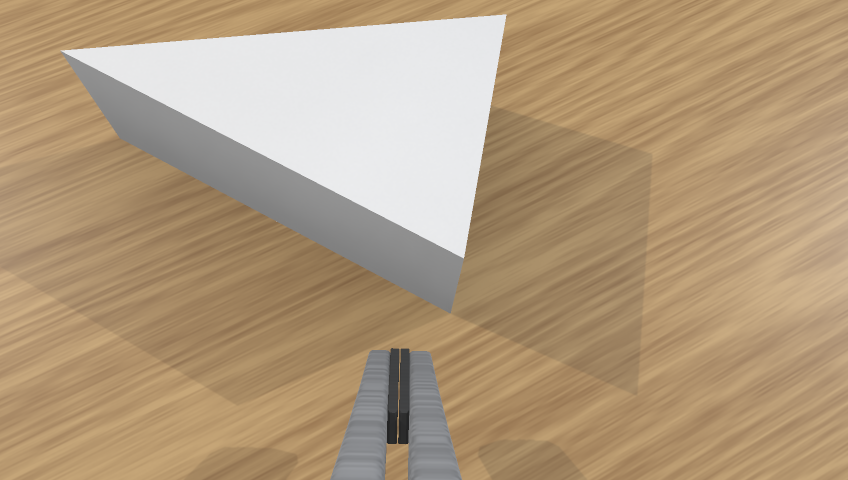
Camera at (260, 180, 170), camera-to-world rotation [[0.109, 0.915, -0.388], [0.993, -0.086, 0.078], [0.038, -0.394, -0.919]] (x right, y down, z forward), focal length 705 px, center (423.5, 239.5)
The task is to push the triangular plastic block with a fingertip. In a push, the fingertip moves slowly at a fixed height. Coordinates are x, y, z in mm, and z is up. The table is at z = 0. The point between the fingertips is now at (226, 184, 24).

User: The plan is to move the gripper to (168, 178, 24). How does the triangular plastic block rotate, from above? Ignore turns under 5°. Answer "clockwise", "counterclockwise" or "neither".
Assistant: counterclockwise

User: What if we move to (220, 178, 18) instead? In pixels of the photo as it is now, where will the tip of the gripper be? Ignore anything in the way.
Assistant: (368, 344)

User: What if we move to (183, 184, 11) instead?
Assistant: (382, 206)

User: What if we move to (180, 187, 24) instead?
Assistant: (394, 168)

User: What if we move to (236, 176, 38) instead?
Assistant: (363, 402)
